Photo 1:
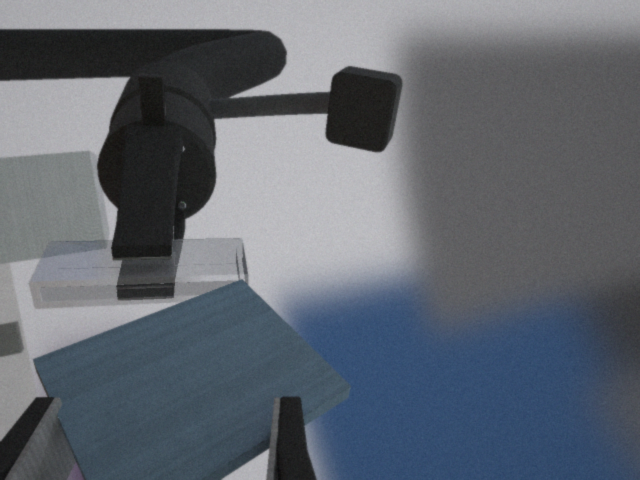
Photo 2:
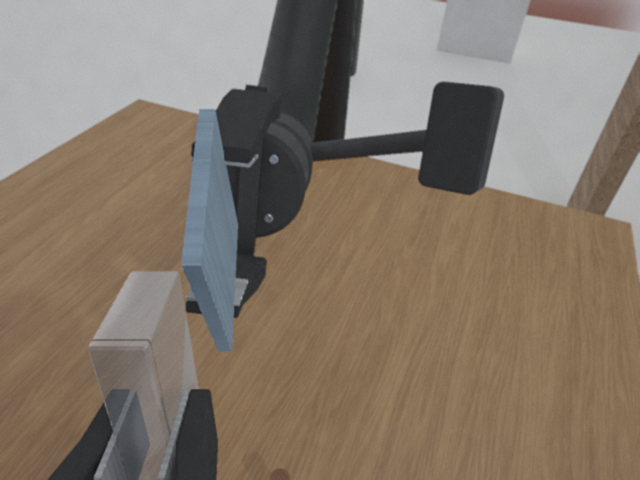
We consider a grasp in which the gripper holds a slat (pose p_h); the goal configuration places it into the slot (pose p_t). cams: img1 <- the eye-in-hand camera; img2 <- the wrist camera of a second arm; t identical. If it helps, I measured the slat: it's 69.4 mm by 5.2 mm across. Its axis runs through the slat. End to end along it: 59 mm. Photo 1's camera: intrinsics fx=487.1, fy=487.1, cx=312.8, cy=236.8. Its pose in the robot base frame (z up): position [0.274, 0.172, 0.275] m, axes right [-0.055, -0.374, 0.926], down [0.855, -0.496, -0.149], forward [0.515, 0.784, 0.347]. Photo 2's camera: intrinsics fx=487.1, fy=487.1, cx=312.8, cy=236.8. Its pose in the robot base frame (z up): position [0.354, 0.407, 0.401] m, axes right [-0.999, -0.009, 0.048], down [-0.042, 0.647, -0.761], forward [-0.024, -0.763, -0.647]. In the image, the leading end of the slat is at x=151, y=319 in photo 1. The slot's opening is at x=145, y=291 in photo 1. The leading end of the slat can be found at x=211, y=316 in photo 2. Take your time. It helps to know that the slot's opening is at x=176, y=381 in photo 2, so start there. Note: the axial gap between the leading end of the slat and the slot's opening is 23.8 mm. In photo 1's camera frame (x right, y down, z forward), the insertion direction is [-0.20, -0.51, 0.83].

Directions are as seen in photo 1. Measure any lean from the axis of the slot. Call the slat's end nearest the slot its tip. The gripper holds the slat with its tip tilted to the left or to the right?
The tip is tilted to the left.
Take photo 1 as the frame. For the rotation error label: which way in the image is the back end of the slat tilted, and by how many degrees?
Right, 28°
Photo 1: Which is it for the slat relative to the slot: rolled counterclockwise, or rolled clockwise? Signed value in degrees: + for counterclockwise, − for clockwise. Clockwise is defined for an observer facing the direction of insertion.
1
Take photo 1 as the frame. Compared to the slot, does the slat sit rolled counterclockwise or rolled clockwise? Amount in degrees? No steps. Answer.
Counterclockwise, 1°
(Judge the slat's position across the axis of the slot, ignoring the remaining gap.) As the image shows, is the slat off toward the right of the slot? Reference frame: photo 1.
Yes
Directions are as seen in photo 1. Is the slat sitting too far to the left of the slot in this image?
No
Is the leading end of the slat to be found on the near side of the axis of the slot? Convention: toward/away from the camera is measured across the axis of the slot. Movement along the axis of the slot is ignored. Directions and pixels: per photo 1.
Yes
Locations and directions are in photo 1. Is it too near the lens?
Yes
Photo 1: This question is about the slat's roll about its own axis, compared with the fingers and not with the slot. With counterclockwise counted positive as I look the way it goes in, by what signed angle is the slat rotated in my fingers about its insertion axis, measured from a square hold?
-9°
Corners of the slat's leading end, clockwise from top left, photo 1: x=32, y=358, x=241, y=278, x=241, y=289, x=36, y=371
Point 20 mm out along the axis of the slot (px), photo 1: x=140, y=326
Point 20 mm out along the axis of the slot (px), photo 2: x=191, y=334
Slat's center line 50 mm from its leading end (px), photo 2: x=220, y=193
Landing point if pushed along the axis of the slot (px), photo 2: x=196, y=370
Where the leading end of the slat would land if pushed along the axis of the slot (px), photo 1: x=155, y=276
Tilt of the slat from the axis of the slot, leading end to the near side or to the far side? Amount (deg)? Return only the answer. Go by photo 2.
Far side, 26°
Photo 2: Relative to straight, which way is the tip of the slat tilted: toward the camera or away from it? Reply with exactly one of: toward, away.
away
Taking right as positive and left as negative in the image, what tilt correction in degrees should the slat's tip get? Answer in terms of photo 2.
-11°
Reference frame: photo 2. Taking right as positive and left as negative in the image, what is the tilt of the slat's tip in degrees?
11°
